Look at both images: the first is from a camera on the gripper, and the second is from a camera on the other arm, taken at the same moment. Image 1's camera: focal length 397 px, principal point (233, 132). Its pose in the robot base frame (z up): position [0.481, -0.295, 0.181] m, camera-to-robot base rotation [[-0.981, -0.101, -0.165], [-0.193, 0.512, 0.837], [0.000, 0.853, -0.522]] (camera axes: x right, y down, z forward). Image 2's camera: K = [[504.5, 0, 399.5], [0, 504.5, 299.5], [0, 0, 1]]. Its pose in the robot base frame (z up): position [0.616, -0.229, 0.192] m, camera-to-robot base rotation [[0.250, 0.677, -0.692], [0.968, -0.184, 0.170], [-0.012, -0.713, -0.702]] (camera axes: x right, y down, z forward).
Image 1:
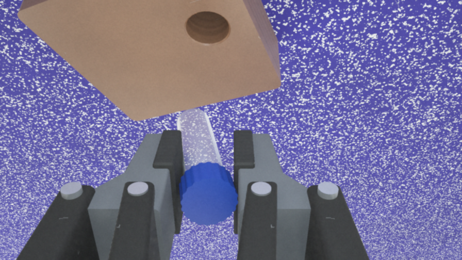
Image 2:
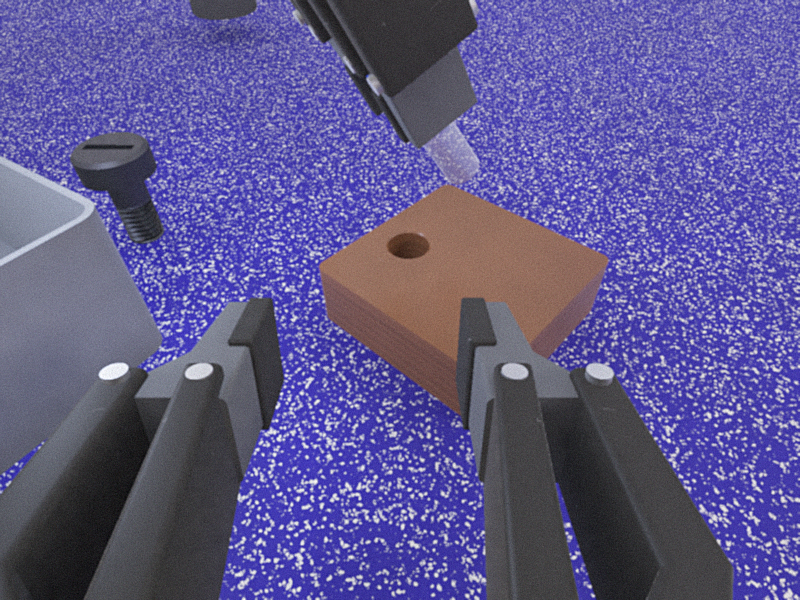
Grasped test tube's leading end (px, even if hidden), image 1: (193, 122)
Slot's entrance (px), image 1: (207, 29)
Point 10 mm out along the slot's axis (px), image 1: (206, 49)
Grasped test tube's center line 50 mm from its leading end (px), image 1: (209, 202)
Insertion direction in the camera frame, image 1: [0.00, -0.85, 0.52]
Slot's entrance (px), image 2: (408, 244)
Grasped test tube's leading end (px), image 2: (464, 172)
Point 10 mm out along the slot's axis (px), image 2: (408, 222)
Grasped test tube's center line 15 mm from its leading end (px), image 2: (442, 140)
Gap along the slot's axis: 28.6 mm
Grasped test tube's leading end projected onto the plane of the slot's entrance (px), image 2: (458, 238)
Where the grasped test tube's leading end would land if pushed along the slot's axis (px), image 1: (196, 63)
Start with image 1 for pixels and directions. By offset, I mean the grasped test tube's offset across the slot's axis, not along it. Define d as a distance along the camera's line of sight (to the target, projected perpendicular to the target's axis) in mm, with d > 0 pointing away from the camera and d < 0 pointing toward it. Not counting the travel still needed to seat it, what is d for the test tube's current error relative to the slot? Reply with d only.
19.3
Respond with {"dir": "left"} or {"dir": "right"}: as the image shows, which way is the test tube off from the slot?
{"dir": "left"}
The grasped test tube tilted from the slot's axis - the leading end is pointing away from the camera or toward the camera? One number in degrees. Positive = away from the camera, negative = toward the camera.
33
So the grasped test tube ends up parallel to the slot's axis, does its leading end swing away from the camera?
No
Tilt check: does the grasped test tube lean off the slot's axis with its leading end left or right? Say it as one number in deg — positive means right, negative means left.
-7
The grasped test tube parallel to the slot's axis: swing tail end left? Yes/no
Yes
